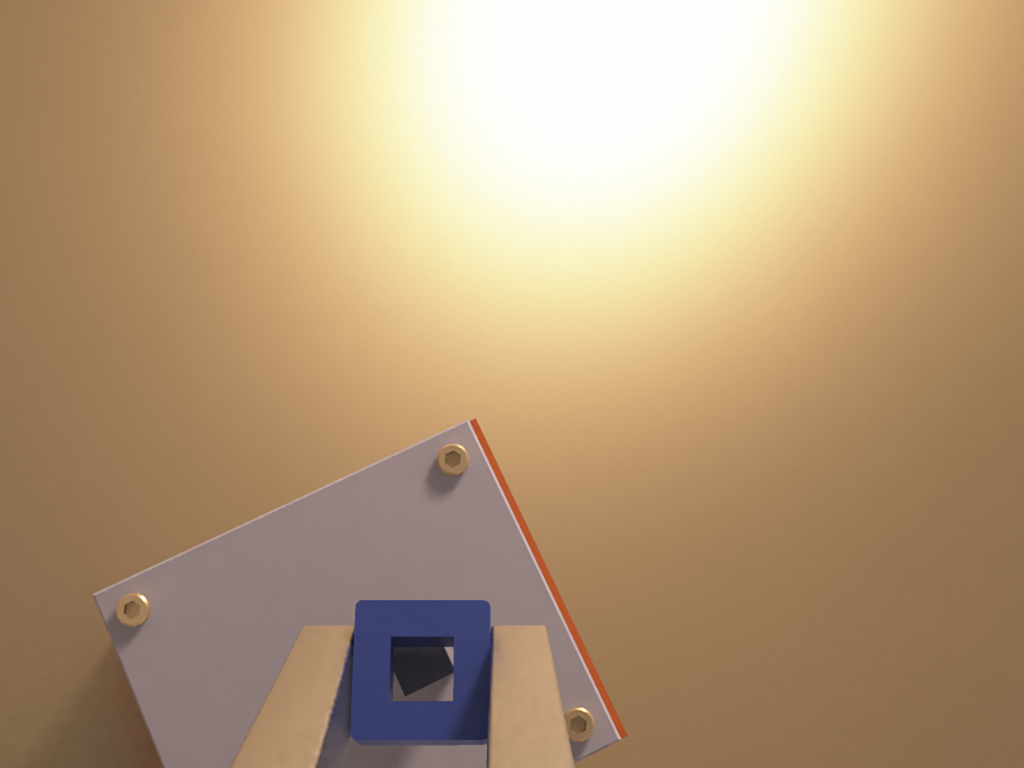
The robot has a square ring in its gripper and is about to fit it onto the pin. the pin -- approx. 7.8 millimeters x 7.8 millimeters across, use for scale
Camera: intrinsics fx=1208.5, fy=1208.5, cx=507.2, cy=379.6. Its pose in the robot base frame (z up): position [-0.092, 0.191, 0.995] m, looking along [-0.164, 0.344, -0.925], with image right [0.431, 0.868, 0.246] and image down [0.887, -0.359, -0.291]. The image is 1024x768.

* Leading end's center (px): (423,677)
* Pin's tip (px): (418,658)
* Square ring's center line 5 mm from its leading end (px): (422,672)
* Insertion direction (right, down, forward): [-0.03, 0.19, 0.98]
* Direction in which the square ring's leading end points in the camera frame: [-0.03, 0.36, 0.93]

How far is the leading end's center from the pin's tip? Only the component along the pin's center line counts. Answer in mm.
Unclear from nearly end-on: roughly 0 to 10 mm. A side view would help.
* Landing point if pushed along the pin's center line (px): (424,676)

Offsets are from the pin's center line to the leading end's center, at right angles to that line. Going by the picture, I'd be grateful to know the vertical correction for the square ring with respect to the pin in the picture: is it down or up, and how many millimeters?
Up, 2.4 mm

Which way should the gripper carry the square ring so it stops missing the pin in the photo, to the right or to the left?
It should carry it to the left.

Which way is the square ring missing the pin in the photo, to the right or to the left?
It's missing it to the right.

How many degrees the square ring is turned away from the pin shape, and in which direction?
25.6° clockwise

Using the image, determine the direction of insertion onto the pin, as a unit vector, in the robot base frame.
[0.00, 0.24, -0.97]

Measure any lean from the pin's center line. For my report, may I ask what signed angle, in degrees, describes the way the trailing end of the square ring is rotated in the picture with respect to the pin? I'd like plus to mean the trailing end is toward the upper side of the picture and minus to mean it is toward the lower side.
+10.2°

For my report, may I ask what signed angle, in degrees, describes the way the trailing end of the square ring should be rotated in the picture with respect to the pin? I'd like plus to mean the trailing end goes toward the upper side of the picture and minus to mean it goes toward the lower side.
-10.2°

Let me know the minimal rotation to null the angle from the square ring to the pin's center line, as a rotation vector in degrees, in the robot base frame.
[5, 9, 2]

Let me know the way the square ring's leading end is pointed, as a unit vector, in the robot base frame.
[0.16, 0.16, -0.97]
